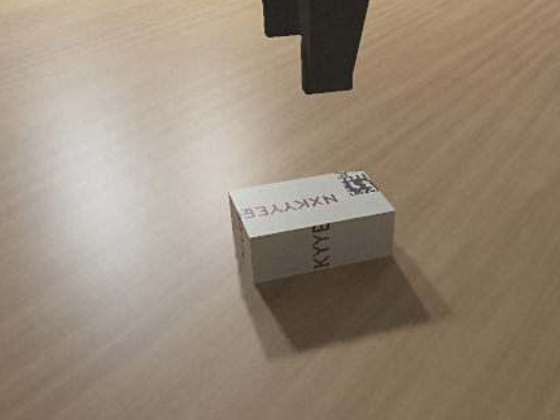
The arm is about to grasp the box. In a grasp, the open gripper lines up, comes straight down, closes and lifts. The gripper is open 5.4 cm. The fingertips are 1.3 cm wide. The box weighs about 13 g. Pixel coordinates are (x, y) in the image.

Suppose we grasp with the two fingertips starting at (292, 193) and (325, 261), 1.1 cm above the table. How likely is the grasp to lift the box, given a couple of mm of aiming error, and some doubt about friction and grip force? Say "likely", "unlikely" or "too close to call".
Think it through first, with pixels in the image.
Way in: clear.
The fingers overlap it by 1.1 cm from their tips.
Width at the pads: 3.7 cm
Once gripped, the pads press on it head-on.
Weight: about 13 g
Center of mass: (310, 223), 0.1 cm horizontally from the middle of where it's gripped
The pads can hold that.
Answer: likely
